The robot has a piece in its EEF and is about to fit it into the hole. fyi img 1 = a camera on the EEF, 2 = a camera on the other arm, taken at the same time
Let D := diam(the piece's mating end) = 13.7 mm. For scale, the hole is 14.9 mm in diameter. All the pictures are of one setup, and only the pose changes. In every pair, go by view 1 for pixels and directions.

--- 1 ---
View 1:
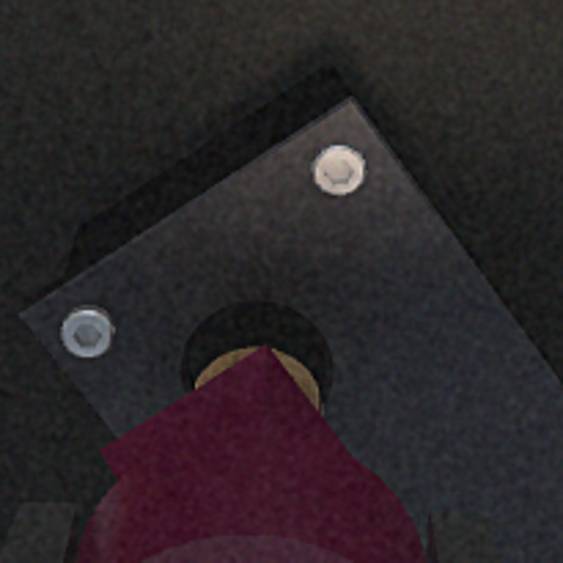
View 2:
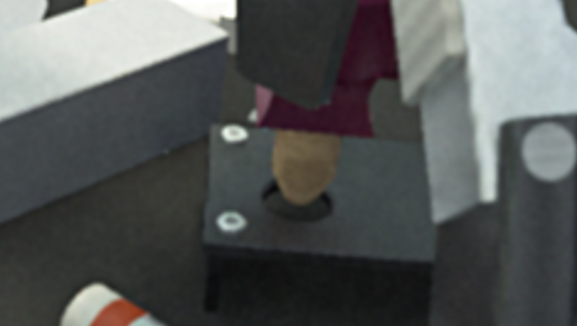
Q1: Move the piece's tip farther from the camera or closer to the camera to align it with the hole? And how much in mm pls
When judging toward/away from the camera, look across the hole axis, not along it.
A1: 0.0 mm

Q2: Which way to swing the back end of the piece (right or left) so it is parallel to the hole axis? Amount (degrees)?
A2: 0.0°

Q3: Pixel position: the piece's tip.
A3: (256, 375)

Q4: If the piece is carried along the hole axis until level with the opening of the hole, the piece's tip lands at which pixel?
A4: (257, 371)

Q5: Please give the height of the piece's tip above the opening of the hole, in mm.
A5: 1.0

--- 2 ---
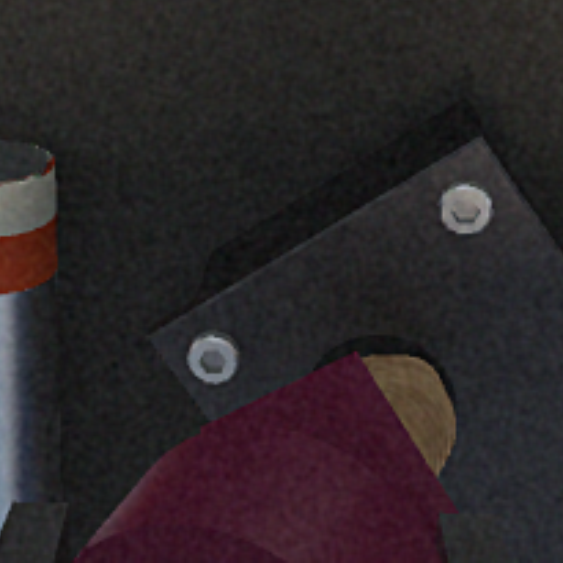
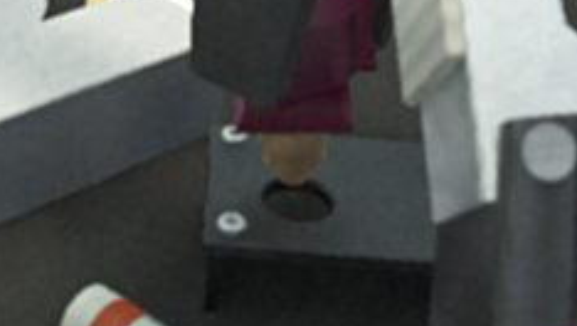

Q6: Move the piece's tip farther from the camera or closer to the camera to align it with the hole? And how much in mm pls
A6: 4.2 mm farther

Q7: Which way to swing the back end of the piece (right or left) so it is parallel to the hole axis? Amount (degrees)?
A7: 14.6° right

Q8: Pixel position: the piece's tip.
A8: (411, 385)

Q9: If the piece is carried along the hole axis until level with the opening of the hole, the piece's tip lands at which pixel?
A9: (412, 373)

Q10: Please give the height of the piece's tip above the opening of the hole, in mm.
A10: 2.8
